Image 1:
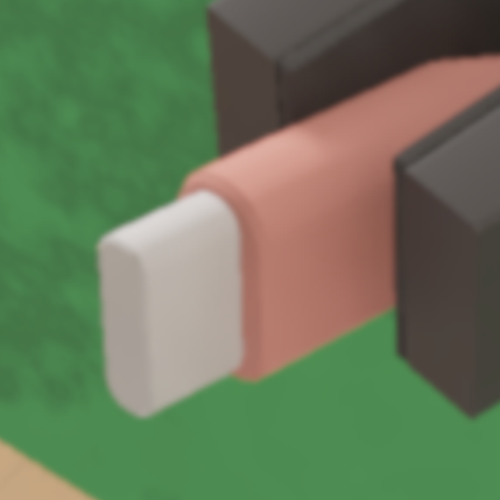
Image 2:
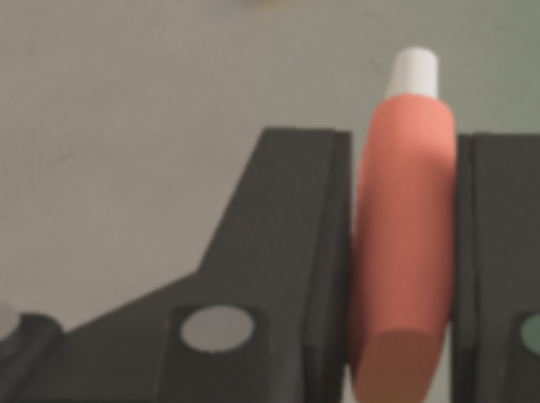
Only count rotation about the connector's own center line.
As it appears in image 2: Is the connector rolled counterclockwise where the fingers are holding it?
no

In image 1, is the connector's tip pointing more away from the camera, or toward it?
toward

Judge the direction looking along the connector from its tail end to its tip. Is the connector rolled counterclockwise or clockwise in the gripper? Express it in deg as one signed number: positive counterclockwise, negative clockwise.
-11

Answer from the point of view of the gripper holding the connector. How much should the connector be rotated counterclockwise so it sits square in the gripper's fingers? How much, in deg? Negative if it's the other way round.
11
